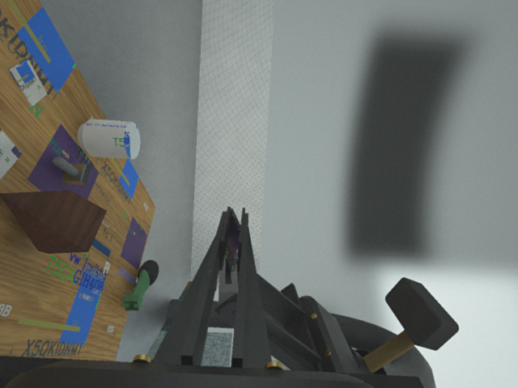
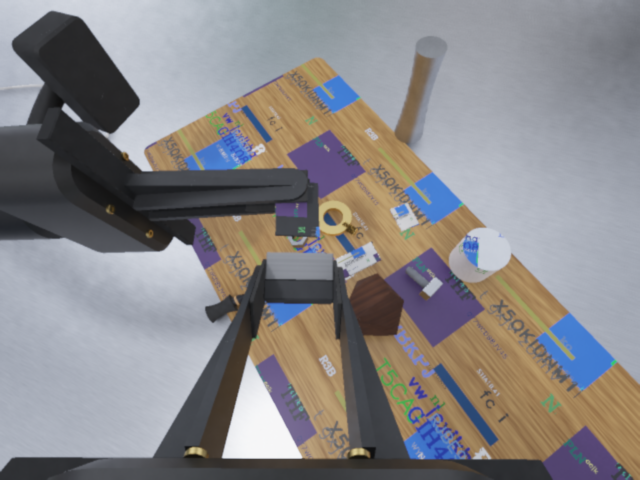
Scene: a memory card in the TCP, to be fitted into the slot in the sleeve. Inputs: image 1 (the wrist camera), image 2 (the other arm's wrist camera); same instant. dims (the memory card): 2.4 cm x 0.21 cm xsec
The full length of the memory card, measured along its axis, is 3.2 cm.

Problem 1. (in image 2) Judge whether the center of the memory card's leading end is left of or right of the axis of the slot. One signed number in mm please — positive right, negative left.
-1.9

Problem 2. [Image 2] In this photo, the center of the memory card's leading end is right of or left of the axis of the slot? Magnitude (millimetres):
left, 1.9 mm

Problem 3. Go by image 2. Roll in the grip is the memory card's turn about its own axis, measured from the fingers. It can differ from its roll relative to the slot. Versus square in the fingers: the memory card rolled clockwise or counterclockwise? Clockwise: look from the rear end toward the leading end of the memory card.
counterclockwise

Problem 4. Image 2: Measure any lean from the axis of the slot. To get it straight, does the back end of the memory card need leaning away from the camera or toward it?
Away from the camera

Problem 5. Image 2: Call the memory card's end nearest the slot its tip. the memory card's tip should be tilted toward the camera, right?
yes

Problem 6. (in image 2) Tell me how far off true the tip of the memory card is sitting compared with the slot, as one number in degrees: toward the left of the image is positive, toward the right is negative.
-3°

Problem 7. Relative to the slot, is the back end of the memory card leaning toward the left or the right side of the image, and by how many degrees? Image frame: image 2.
Toward the left side, 3 degrees

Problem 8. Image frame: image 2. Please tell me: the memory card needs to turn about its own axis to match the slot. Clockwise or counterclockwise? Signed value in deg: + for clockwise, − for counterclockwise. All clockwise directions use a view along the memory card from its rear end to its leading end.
13

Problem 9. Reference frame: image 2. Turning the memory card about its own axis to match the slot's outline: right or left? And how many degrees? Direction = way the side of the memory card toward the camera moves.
left, 13 degrees
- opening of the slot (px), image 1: [228, 270]
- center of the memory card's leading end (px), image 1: [228, 258]
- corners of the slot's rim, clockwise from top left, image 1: [225, 258], [230, 258], [231, 283], [225, 284]
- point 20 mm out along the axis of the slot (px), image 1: [229, 246]
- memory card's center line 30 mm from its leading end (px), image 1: [235, 221]
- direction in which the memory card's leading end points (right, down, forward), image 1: [-0.20, 0.88, 0.43]
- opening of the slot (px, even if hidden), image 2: [300, 256]
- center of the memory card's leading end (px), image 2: [297, 236]
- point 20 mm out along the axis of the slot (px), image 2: [301, 221]
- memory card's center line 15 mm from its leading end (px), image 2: [297, 210]
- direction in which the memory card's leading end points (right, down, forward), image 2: [0.03, 0.97, -0.26]
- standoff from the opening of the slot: 11.5 mm
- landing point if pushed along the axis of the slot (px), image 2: [296, 256]
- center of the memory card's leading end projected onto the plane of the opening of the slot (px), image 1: [227, 272]
